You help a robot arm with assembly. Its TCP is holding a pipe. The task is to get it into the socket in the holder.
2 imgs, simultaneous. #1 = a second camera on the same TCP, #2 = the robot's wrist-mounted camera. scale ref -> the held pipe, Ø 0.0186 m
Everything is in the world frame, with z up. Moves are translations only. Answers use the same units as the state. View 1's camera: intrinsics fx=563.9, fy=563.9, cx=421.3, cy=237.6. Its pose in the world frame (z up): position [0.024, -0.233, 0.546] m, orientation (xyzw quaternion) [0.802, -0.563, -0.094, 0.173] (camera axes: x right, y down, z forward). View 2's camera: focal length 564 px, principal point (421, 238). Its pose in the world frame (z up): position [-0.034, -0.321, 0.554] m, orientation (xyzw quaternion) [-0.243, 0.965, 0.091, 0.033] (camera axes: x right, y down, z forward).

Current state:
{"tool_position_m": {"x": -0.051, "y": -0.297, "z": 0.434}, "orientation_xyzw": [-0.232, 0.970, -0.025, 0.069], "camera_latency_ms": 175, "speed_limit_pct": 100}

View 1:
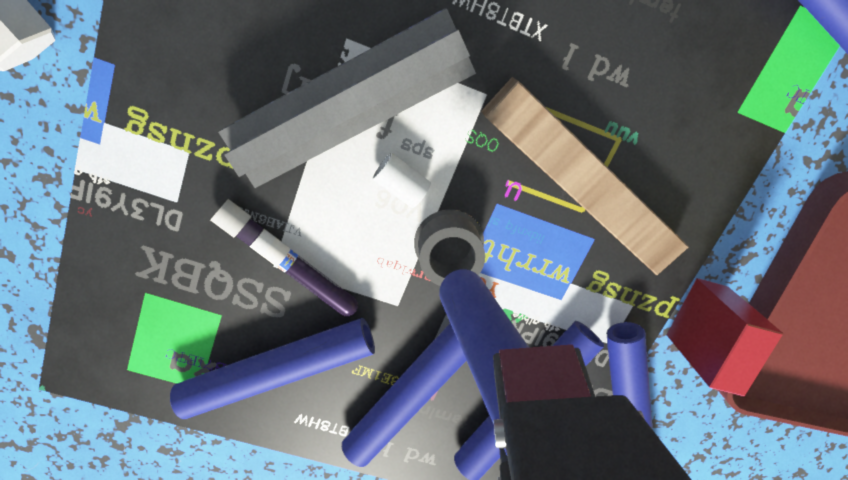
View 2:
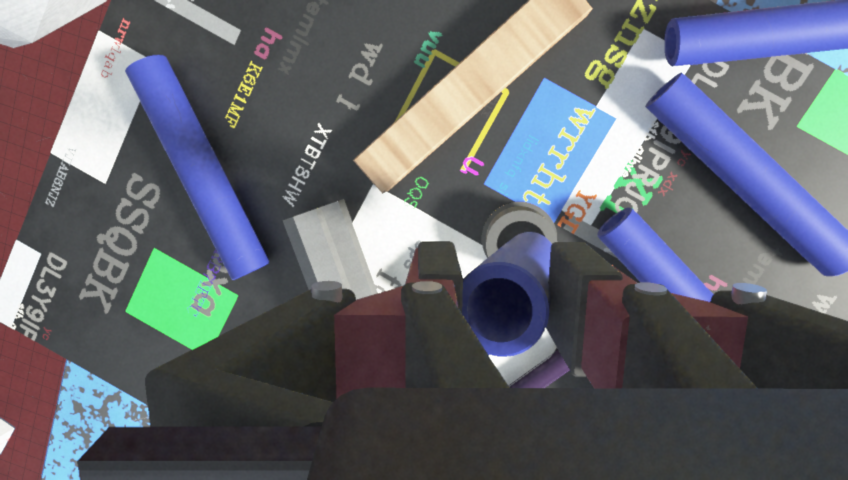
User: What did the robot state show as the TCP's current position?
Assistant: {"x": -0.051, "y": -0.297, "z": 0.434}
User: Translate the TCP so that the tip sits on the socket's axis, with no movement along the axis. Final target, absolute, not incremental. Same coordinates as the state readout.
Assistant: {"x": -0.051, "y": -0.296, "z": 0.434}
